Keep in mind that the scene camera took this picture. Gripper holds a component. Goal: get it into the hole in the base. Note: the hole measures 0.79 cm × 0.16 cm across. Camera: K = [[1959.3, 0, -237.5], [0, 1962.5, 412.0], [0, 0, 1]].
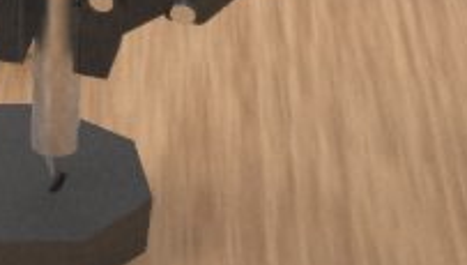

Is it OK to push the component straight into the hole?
No. Tilt the component's upper end 2.2° right, pivoting on its tip. Twist it 27.1° clockwise, as seen from its upper end. Move the component 1.4 mm right and 0.6 mm towards the camera. Then guide it straight in.
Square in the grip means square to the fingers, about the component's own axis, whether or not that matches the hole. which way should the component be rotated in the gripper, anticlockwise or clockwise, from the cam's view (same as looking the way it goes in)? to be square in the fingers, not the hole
clockwise
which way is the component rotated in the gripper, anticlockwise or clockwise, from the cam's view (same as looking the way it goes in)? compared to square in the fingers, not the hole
anticlockwise
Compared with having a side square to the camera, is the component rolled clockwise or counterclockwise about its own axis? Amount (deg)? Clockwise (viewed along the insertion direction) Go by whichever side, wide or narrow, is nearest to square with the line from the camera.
Unclear from this view: somewhere between 8.0° clockwise and 21.0° counterclockwise. I'd look again from closer, or from another side.
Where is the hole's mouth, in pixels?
(58, 182)
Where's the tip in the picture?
(52, 169)
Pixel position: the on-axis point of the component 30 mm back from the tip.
(59, 34)
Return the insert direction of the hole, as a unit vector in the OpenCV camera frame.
[0.00, 0.80, 0.59]
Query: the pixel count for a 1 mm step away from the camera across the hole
2.4
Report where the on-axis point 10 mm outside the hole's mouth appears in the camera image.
(62, 139)
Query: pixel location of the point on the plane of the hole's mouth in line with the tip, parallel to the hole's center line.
(51, 180)
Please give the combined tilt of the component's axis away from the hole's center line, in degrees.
2.2°
